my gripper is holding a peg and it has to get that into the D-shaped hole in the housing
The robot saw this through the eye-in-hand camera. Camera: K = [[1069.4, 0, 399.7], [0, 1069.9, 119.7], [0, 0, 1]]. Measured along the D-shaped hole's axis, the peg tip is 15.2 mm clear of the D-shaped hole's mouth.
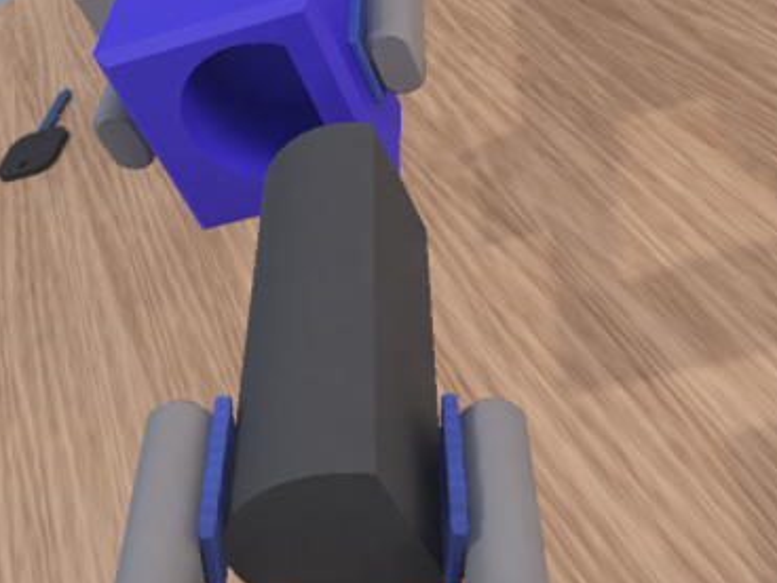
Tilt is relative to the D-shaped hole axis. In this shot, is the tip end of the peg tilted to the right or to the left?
It's tilted to the left.

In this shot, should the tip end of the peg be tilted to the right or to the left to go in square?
It should be tilted to the right.

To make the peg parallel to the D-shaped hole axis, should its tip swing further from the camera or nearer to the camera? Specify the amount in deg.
1° nearer

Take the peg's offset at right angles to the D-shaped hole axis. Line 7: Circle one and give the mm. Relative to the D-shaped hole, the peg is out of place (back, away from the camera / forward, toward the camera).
Back, away from the camera, 1.4 mm

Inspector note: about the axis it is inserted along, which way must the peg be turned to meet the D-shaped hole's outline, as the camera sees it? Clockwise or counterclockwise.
clockwise
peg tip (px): (353, 193)
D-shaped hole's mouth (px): (266, 114)
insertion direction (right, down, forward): [0.02, -0.62, 0.79]
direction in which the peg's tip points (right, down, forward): [-0.02, -0.60, 0.80]
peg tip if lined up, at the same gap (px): (255, 174)
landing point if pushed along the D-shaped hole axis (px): (357, 132)
